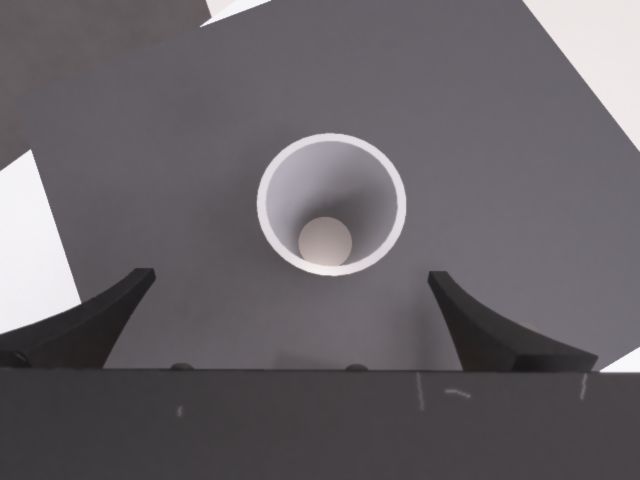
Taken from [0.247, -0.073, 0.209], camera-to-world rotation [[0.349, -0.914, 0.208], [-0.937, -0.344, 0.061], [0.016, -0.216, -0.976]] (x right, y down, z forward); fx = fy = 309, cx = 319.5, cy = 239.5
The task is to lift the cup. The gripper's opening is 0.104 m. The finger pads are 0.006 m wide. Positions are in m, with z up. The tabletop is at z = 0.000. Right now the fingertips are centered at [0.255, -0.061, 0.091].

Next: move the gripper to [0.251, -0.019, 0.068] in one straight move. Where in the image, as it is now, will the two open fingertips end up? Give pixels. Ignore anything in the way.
[94, 254] and [322, 257]

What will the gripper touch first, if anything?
The cup
